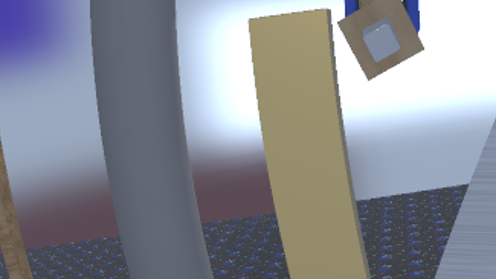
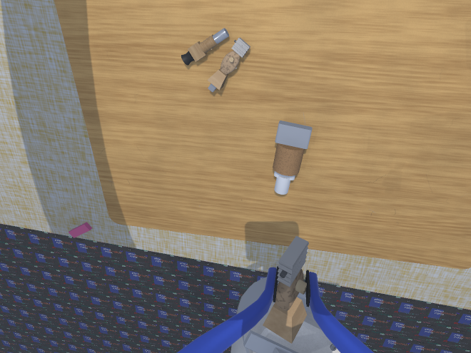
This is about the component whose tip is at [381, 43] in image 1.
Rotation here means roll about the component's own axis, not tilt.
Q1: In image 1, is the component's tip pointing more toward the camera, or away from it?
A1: toward
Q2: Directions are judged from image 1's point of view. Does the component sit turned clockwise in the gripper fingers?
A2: no
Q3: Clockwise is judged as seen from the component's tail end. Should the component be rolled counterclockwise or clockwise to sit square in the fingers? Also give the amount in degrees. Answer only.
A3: counterclockwise, 24 degrees
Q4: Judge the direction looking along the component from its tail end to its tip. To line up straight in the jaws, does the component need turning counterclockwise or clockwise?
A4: counterclockwise
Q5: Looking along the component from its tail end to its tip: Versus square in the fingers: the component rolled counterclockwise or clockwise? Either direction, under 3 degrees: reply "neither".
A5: clockwise
